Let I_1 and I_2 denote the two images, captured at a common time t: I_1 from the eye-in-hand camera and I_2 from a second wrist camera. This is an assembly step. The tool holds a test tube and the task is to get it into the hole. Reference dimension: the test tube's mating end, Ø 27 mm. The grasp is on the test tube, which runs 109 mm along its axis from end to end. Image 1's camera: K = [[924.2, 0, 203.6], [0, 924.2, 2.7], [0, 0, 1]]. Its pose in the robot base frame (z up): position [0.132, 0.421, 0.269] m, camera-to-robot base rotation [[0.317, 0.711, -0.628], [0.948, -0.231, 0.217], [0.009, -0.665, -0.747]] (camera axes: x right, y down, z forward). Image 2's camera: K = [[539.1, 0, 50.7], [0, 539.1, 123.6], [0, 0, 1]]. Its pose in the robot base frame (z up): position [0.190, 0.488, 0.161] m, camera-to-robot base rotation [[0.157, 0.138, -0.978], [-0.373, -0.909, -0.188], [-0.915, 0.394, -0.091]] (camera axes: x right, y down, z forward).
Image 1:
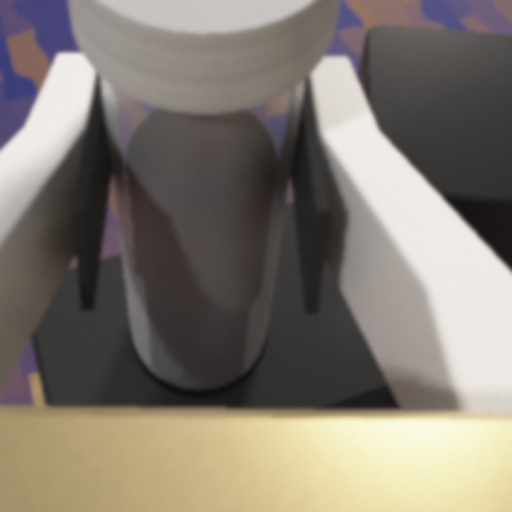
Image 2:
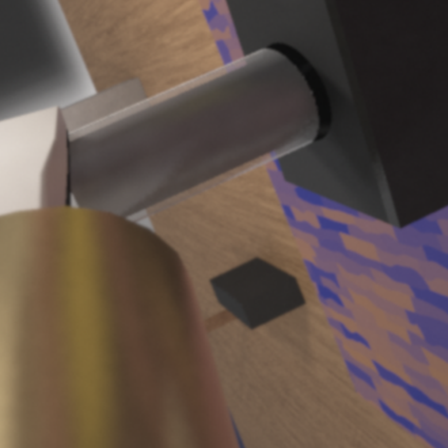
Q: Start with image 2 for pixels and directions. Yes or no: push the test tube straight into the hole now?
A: Yes. It's lined up and straight, so push it straight in.
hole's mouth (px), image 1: (199, 326)
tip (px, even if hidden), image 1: (199, 321)
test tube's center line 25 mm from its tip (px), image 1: (199, 265)
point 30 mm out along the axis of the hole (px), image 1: (200, 258)
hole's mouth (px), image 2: (293, 92)
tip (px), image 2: (285, 95)
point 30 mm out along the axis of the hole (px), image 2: (190, 137)
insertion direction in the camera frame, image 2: [0.91, -0.39, 0.09]
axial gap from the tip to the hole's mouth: 0.24 cm
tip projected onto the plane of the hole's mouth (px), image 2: (293, 92)
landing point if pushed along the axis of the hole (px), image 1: (198, 326)
